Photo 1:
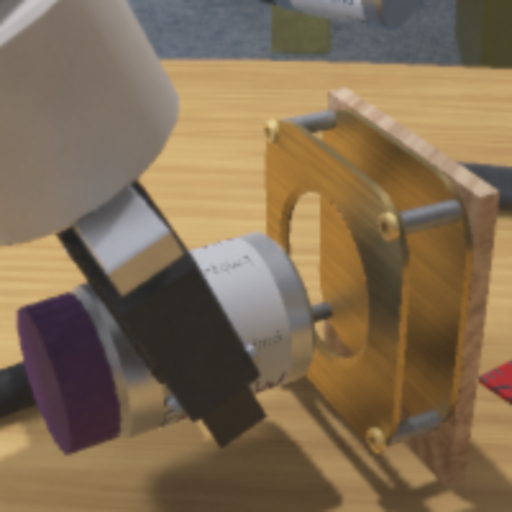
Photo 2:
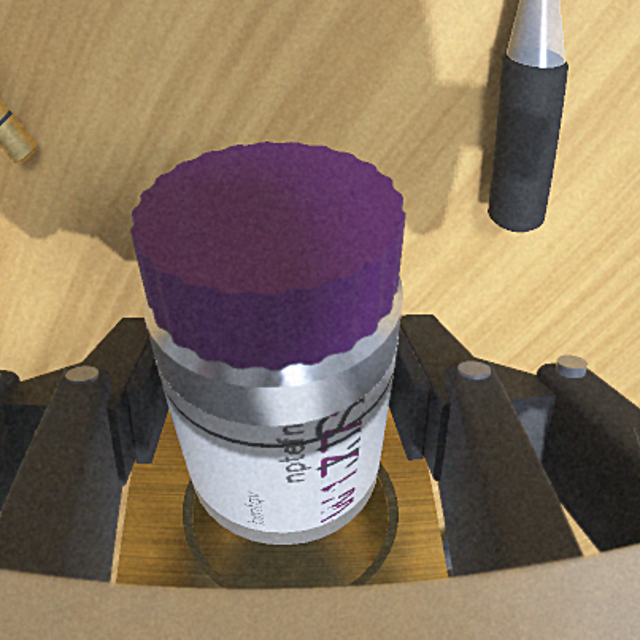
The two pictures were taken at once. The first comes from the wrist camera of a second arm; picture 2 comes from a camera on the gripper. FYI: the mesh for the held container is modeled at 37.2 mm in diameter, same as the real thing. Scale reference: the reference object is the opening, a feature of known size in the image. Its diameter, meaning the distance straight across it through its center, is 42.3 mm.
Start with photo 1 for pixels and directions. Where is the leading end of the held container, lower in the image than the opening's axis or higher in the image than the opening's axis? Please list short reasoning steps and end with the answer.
Leading end at (281, 303), opening at (322, 276)
Gap along the axis ≈ 11.7 mm
Pushed straight in, it lands at (324, 292)
Its miss has a component of 15.2 px toward the bottom of the picture
Scale that way ≈ 4.06 px/mm
Offset = 15.2 / 4.06 = 3.7 mm
Answer: Lower
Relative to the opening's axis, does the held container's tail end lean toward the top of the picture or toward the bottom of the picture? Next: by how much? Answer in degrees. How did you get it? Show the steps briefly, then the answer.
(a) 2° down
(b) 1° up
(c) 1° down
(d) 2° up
Leading end at (281, 303)
50 mm back along its center line: (89, 366)
If it were straight, that would be at (86, 357)
The difference has a component of 9.3 px toward the bottom of the picture
At about 4.36 px/mm, that's 9.3 / 4.36 = 2.1 mm
Its tail end leans asin(2.1 / 50) = 2° that way, so its leading end points toward the top of the picture
Answer: a
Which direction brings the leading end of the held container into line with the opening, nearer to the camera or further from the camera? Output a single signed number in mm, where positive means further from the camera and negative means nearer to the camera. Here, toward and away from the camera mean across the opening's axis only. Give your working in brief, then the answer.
Photo 1: leading end at (281, 303), opening at (322, 276)
Photo 2: leading end at (284, 465), opening at (290, 507)
Let g be the gap along the axis, d the offset away from photo 1's camera, and s the offset downward in photo 1
s ≈ 3.7 mm
In photo 1 it looks 11.2 mm out along the axis: 0.91 g + 0.42 d = 11.2
In photo 2 it looks -1.3 mm across the axis (right is positive): 0.79 d - 0.61 s = -1.3
Solving: g = 11.7 mm, d = 1.2 mm
Answer: -1.2
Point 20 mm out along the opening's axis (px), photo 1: (248, 296)
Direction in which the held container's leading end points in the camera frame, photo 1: [0.89, -0.30, 0.33]
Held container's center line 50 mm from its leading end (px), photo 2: (271, 273)
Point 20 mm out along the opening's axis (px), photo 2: (291, 460)
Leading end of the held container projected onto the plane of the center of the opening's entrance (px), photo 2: (284, 492)
